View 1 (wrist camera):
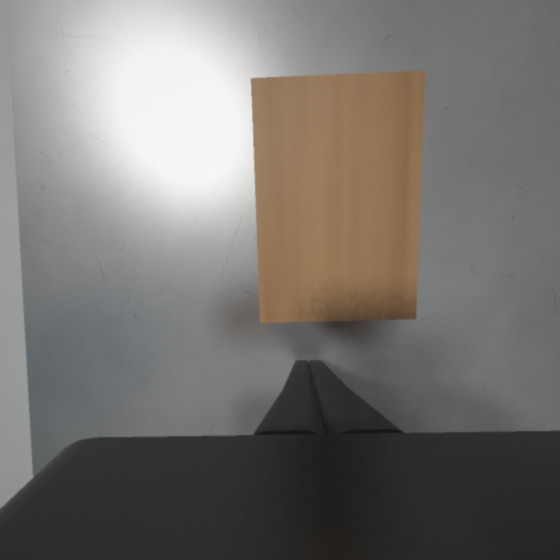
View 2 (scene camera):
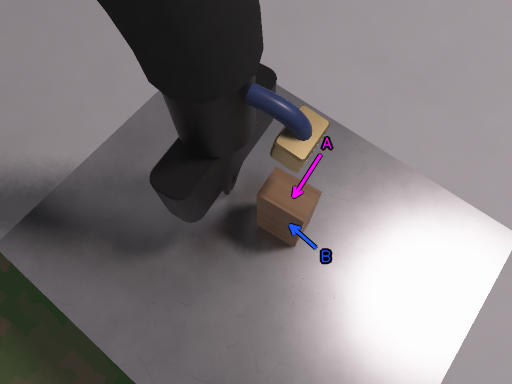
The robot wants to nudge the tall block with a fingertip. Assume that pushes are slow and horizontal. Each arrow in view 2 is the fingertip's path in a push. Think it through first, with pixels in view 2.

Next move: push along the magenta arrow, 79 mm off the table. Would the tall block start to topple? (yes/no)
Center of mass: (285, 210)
Path: (320, 155) to (293, 196)
The push is 79 mm up, and the edge of the base is 16 mm past the center of mass.
Tipping takes table friction over about 0.2, and most tables have more.
Answer: yes
